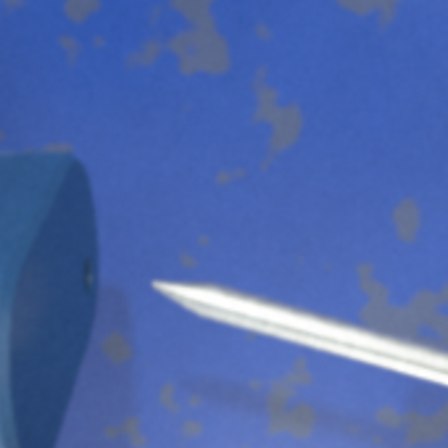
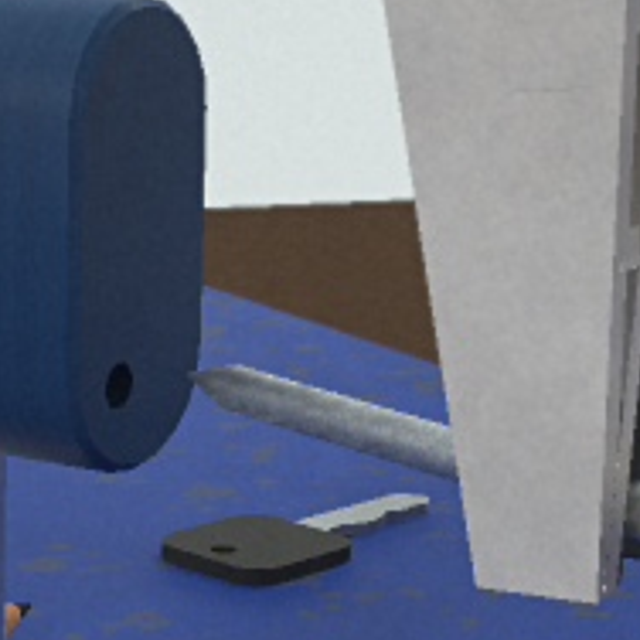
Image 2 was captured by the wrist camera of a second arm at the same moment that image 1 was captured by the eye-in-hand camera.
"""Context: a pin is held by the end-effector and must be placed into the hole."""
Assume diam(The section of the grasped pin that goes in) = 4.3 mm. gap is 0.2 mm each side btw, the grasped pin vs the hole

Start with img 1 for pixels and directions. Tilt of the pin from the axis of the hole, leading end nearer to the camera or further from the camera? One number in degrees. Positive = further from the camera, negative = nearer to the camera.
-10
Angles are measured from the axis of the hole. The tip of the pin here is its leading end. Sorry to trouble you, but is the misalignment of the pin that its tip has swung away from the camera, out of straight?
No
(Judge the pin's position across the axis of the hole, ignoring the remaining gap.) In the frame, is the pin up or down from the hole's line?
It's down from the line in the frame.
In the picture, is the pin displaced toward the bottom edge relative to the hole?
Yes
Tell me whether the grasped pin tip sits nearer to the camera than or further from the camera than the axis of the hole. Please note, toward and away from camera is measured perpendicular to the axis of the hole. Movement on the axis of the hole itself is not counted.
nearer
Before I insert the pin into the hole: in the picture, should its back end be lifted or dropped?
Lifted
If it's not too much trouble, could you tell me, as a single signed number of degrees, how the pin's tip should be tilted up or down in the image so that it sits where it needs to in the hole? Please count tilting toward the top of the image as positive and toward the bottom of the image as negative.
-17°
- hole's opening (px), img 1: (88, 276)
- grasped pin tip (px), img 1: (152, 283)
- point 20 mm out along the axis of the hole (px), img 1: (254, 273)
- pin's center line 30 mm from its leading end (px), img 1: (387, 350)
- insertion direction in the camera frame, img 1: [-1.00, 0.02, -0.04]
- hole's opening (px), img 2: (119, 385)
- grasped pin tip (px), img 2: (189, 374)
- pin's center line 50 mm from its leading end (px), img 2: (583, 493)
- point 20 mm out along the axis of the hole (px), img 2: (299, 413)
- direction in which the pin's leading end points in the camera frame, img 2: [-0.72, -0.16, 0.68]
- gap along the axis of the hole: 8.0 mm
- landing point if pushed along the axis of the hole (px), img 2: (119, 364)
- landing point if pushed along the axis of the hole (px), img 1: (85, 285)
